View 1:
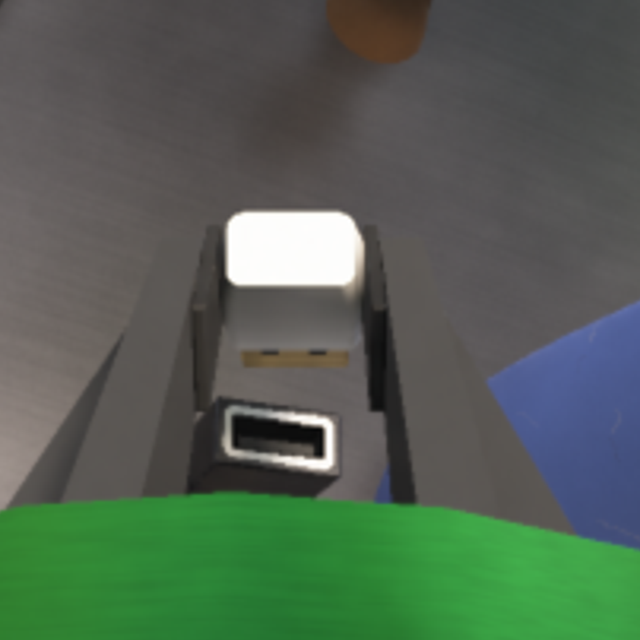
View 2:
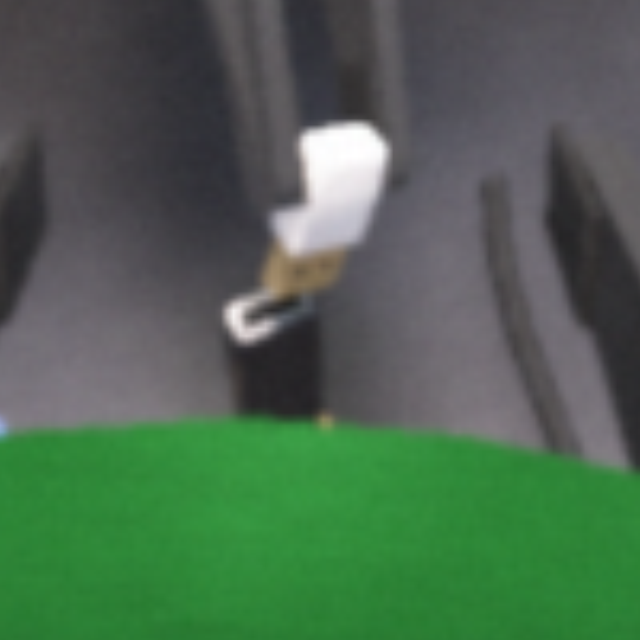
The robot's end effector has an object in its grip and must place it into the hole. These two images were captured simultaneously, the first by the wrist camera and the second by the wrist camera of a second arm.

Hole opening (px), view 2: (270, 308)
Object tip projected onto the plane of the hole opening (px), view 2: (300, 324)
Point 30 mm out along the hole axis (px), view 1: (375, 342)
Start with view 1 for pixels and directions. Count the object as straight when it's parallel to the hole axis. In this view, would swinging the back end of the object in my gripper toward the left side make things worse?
Yes
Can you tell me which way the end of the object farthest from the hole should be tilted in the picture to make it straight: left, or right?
Right
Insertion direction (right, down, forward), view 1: [-0.36, 0.42, 0.84]
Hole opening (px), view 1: (279, 437)
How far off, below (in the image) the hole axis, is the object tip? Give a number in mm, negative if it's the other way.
-5.4
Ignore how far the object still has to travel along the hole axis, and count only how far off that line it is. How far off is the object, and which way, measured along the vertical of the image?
5.4 mm toward the top
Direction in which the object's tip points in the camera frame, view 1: [0.00, 0.35, 0.94]
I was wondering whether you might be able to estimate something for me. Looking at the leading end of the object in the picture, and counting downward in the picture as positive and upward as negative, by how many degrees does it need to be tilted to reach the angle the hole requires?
+6.2°
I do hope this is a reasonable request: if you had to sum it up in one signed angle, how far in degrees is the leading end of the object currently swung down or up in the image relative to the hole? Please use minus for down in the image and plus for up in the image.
+6.2°
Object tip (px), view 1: (295, 348)
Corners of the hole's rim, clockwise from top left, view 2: (233, 312), (295, 285), (307, 305), (245, 333)
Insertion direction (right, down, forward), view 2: [0.01, 0.57, 0.82]
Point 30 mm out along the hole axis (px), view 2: (263, 215)
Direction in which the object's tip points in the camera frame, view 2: [-0.25, 0.74, 0.62]
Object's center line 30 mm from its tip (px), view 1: (291, 251)
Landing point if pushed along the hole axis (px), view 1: (255, 393)
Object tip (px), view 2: (297, 283)
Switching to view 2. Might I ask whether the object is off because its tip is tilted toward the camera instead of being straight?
Yes
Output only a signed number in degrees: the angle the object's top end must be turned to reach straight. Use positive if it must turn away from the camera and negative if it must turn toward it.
-14.5
